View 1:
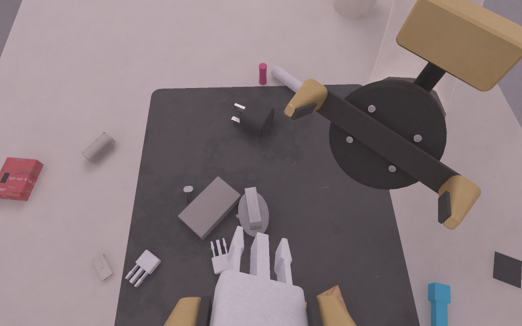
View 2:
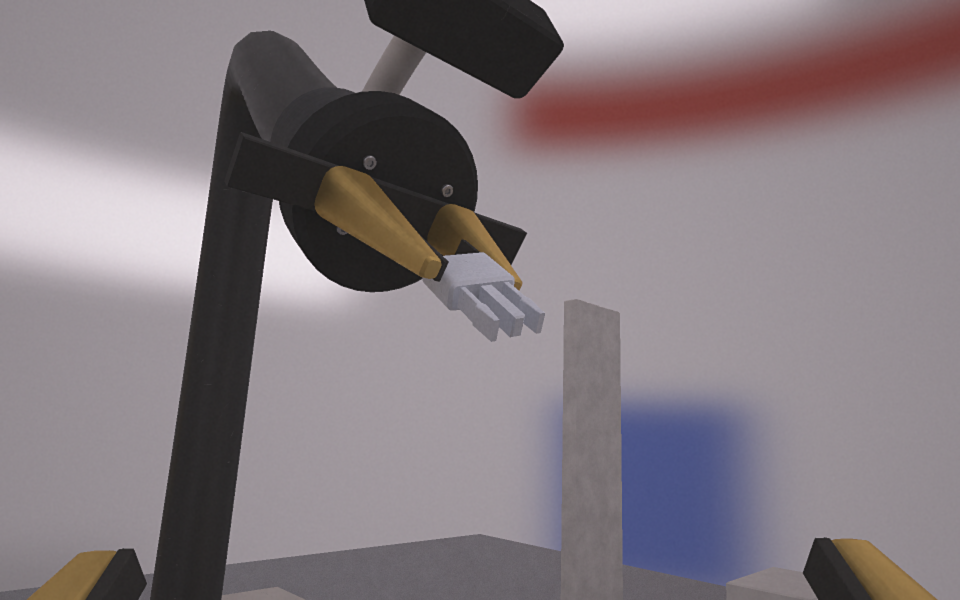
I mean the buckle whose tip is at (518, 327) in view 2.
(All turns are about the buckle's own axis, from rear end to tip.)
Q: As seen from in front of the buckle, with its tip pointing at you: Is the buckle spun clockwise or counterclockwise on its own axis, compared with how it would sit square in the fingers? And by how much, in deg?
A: 19.0 degrees counterclockwise
